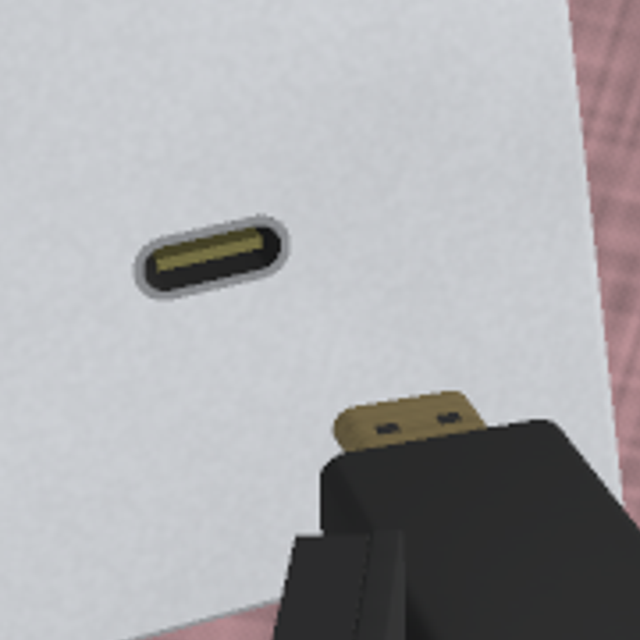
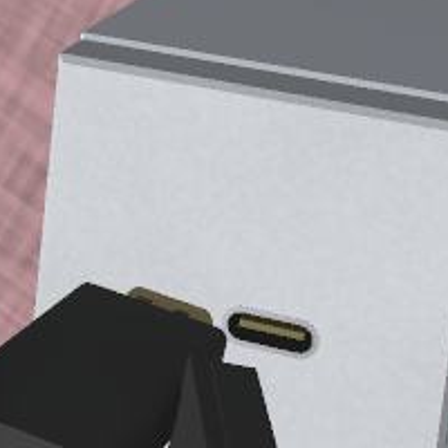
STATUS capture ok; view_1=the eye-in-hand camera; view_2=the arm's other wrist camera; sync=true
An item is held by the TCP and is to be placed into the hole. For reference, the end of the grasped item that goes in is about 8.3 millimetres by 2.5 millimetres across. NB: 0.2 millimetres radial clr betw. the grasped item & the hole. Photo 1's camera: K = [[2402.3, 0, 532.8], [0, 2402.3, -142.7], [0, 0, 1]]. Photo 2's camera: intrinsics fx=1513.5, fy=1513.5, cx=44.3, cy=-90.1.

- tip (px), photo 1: (400, 416)
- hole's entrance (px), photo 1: (212, 257)
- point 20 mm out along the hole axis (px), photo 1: (287, 379)
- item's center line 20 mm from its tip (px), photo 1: (522, 600)
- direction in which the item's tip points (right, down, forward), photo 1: [-0.36, -0.26, 0.90]
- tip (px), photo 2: (170, 309)
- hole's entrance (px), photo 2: (269, 332)
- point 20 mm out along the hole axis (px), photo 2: (225, 416)
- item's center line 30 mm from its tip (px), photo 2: (60, 417)
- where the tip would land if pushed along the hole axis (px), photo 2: (207, 258)
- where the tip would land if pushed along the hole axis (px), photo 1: (336, 324)
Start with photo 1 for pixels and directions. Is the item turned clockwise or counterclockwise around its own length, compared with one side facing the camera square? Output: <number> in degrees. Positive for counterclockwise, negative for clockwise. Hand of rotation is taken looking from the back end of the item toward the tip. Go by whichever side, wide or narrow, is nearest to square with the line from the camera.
-30
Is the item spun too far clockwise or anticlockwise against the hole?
clockwise
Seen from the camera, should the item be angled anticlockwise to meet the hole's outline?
Yes
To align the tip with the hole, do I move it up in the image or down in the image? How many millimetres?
up, 5.4 mm
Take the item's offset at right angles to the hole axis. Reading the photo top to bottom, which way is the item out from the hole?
Toward the bottom
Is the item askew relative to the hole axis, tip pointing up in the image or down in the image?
up
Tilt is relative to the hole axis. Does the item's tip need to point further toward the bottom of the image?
Yes
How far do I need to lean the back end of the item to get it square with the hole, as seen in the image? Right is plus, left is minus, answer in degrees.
-2°
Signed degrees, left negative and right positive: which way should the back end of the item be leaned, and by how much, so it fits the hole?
-2°
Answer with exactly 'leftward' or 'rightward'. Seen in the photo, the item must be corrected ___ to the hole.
leftward
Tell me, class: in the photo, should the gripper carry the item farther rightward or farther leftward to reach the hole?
It should carry it farther leftward.
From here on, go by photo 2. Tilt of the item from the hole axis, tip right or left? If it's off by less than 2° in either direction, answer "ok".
ok
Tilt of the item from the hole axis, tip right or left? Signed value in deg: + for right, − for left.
+1
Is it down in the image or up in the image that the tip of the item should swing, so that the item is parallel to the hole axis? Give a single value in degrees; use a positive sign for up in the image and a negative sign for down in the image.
+5
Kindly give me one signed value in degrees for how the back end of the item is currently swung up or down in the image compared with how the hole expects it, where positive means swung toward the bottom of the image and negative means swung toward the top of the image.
-5°
